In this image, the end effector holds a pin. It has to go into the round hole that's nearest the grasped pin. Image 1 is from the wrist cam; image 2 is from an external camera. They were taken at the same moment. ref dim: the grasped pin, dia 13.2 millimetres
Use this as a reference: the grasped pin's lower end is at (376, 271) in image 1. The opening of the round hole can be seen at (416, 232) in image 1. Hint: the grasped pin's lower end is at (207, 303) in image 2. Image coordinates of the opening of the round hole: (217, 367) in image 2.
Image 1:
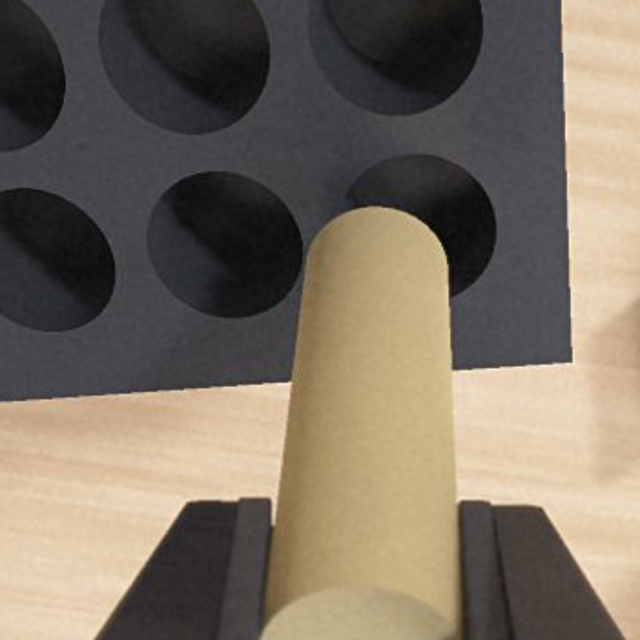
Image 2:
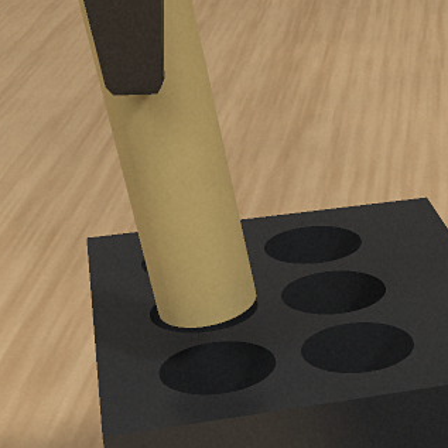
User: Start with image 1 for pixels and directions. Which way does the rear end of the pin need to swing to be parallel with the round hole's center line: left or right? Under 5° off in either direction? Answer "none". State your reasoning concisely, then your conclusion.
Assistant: Tip at (376, 271)
30 mm back along its center line: (368, 479)
If it were straight, that would be at (348, 446)
The difference has a component of 23.2 px right
At about 13.47 px/mm, that's 23.2 / 13.47 = 1.7 mm
Its rear end leans asin(1.7 / 30) = 3° that way, so its tip points left
=> none

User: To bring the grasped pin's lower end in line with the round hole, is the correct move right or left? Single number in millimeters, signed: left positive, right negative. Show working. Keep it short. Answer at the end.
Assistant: Tip at (376, 271), round hole at (416, 232)
Gap along the axis ≈ 8.1 mm
Pushed straight in, it lands at (382, 236)
Its miss has a component of 33.9 px left
Scale that way ≈ 10.2 px/mm
Offset = 33.9 / 10.2 = 3.3 mm
=> -3.3

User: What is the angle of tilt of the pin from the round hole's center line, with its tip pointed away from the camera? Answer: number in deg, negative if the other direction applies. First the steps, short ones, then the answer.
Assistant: Tip at (376, 271)
30 mm back along its center line: (368, 479)
If it were straight, that would be at (348, 446)
The difference has a component of 31.5 px away from the camera
At about 11.18 px/mm, that's 31.5 / 11.18 = 2.8 mm
Its rear end leans asin(2.8 / 30) = 5° that way, so its tip points toward the camera
=> -5

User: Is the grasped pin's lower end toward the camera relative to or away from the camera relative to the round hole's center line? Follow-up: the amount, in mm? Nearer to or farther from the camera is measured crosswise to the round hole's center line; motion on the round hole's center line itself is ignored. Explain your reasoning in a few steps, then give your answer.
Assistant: Image 1: tip at (376, 271), round hole at (416, 232)
Image 2: tip at (207, 303), round hole at (217, 367)
Let g be the gap along the axis, d the offset away from image 1's camera, and s the offset to the right in image 1
s ≈ -3.3 mm
In image 1 it looks 4.0 mm out along the axis: 0.39 g + 0.92 d + 0.03 s = 4.0
In image 2 it looks 8.8 mm out along the axis: 0.89 g + 0.08 d - 0.44 s = 8.8
Solving: g = 8.2 mm, d = 1.0 mm
=> Away, 1.0 mm
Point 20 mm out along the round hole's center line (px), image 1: (407, 326)
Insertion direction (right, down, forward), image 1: [0.05, -0.59, 0.81]
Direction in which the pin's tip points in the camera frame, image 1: [0.00, -0.67, 0.74]
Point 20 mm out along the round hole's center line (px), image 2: (202, 230)
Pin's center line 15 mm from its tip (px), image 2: (183, 203)
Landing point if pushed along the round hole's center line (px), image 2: (213, 356)

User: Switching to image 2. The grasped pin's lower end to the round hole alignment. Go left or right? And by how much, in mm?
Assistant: Right, 0.4 mm

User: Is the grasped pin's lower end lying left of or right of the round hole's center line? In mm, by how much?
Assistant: Left, 0.4 mm
